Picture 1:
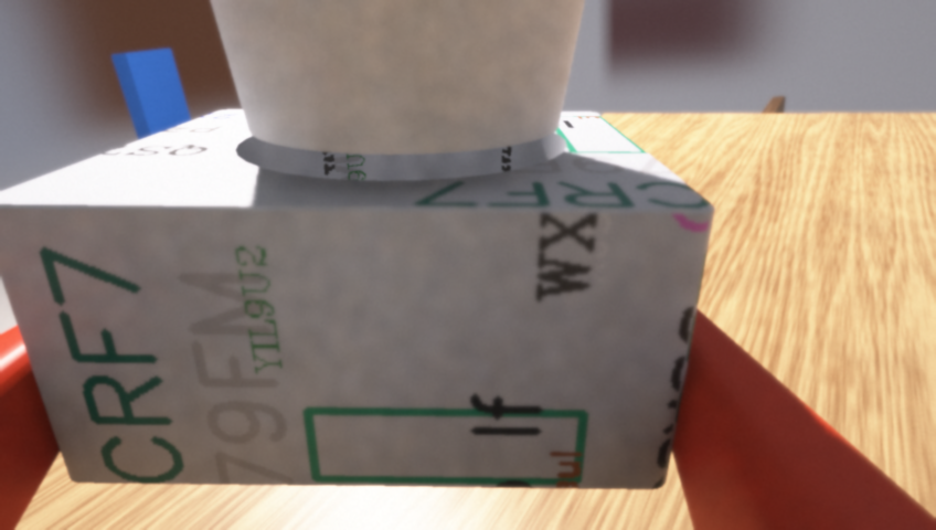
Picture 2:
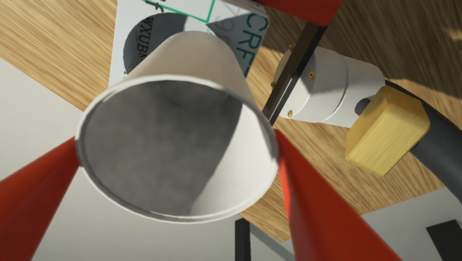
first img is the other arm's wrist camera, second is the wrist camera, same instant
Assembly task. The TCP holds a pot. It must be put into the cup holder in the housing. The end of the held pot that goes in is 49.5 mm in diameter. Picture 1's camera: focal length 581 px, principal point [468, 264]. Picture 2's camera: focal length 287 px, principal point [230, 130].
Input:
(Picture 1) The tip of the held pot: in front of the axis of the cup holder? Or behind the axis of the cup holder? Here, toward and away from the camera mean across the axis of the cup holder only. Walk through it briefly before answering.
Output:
Picture 1: tip at [407, 121], cup holder at [405, 139]
Picture 2: tip at [196, 73], cup holder at [175, 65]
Let g be the gap along the axis, d the offset away from picture 1's camera, and s the offset to the right in picture 1
s ≈ 0.5 mm
In picture 1 it looks 2.8 mm out along the axis: 0.98 g + 0.19 d = 2.8
In picture 2 it looks 12.4 mm across the axis (right is positive): -0.99 d - 0.16 s = 12.4
Solving: g = 5.3 mm, d = -12.6 mm
=> In front
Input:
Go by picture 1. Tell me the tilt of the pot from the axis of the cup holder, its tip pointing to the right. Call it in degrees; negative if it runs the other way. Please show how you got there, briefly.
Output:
Tip at [407, 121]
10 mm back along its center line: [405, 57]
If it were straight, that would be at [405, 57]
The difference has a component of 0.0 px to the left
At about 6.35 px/mm, that's 0.0 / 6.35 = 0.0 mm
Its tail end leans asin(0.0 / 10) = 0° that way
=> 0
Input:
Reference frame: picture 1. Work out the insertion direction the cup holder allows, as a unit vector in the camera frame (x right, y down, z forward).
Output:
[0.00, 0.92, 0.39]
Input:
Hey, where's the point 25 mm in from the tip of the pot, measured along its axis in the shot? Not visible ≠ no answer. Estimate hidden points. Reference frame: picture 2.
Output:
[192, 95]
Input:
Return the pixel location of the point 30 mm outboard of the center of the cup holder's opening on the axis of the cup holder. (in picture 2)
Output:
[167, 91]
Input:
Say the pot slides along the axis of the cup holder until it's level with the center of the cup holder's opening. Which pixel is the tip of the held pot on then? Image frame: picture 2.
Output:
[196, 69]
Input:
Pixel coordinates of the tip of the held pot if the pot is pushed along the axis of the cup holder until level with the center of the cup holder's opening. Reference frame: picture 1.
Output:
[408, 153]
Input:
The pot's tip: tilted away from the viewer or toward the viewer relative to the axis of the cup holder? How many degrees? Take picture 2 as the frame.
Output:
0°
